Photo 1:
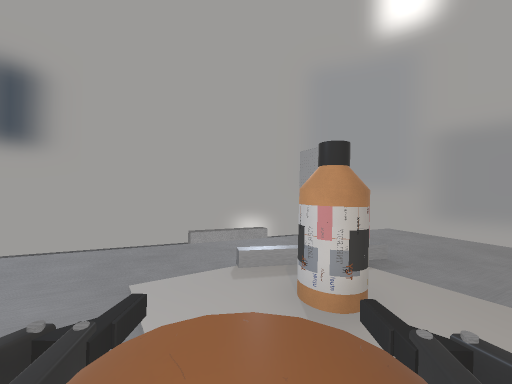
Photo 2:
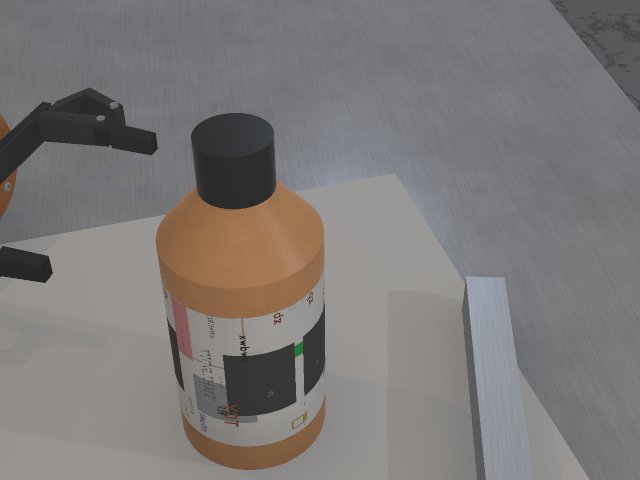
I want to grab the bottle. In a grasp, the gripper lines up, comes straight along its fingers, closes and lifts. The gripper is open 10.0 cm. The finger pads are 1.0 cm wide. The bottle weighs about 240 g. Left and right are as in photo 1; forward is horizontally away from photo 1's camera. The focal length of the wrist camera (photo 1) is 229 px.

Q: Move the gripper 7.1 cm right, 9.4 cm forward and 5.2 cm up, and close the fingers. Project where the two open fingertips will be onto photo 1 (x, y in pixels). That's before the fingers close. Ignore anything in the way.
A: (280, 194) and (393, 197)

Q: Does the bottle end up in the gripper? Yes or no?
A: Yes
